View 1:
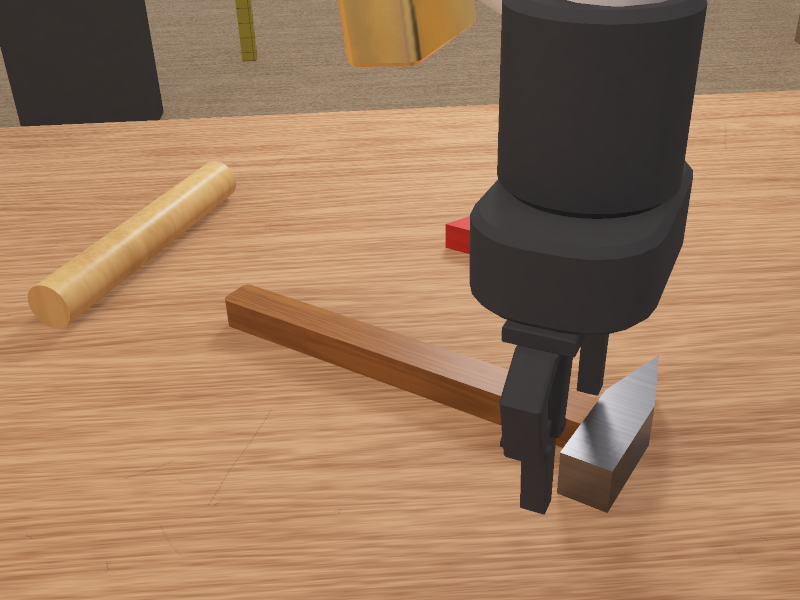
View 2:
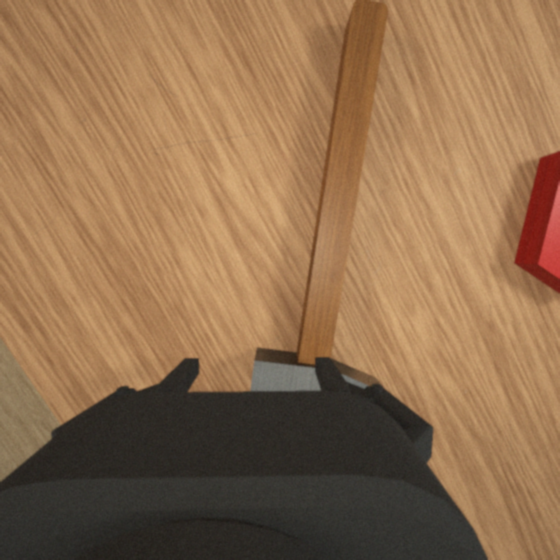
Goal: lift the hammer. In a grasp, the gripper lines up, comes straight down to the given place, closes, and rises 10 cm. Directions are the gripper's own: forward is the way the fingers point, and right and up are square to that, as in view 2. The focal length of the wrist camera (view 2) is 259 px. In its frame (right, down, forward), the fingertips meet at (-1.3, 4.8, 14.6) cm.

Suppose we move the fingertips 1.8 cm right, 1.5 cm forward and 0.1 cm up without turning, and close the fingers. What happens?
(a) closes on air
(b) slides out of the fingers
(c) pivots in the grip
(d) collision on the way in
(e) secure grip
e

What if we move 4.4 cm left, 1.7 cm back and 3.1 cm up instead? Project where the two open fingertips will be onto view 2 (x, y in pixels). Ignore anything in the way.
(95, 321) and (231, 320)

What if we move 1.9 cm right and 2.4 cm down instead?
(234, 405) and (347, 403)

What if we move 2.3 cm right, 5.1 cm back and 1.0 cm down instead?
(223, 450) and (397, 448)

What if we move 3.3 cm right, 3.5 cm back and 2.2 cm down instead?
(252, 448) and (400, 446)

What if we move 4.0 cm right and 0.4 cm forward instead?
(271, 362) and (383, 361)
